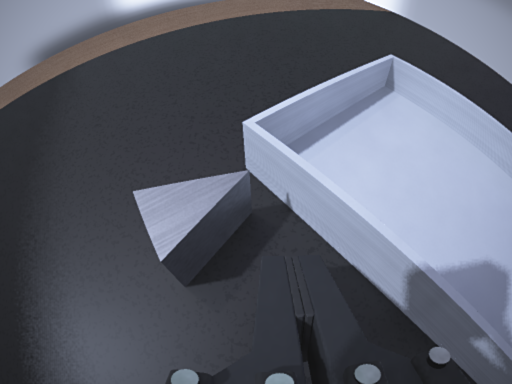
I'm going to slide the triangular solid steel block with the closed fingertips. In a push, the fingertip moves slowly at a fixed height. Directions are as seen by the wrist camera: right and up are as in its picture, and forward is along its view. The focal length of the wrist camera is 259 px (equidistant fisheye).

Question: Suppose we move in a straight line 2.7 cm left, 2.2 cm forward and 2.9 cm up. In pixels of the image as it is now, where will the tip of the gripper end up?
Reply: (219, 194)

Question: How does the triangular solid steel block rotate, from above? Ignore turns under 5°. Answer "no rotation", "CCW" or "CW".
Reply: CCW
